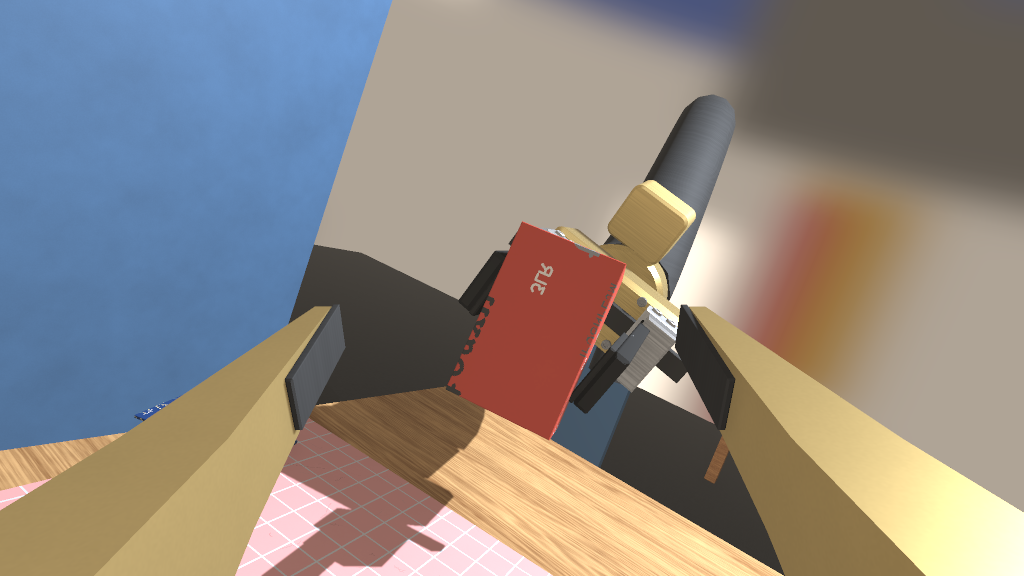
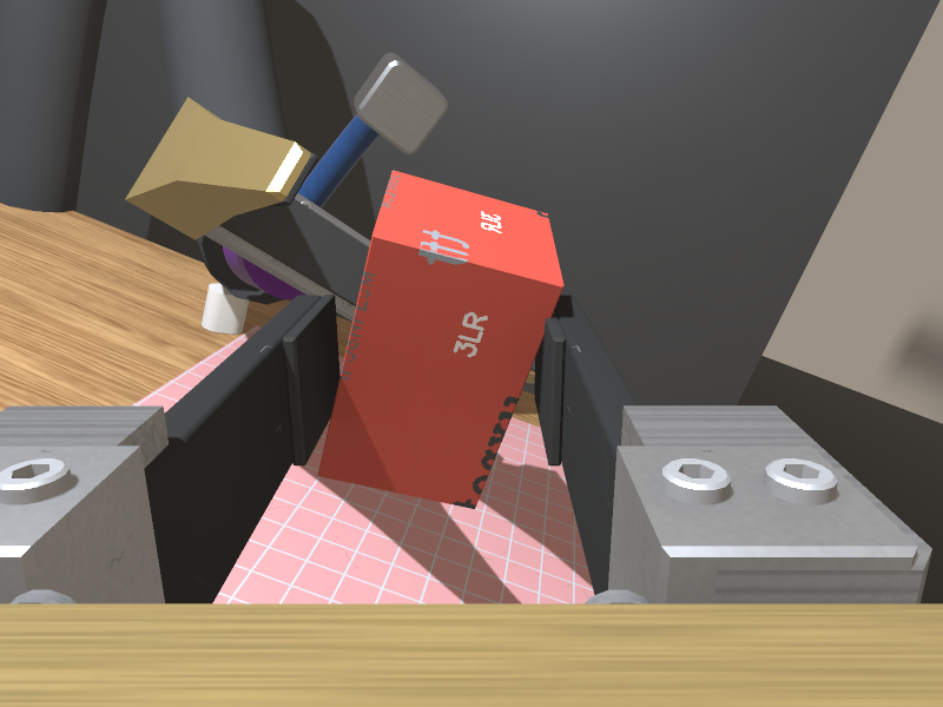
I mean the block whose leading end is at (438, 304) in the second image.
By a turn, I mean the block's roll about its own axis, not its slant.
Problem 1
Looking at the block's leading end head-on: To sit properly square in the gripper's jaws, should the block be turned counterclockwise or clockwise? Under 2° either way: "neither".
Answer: Clockwise

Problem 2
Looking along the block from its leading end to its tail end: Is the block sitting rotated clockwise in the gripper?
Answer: No

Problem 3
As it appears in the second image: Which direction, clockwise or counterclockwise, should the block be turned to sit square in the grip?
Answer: Counterclockwise
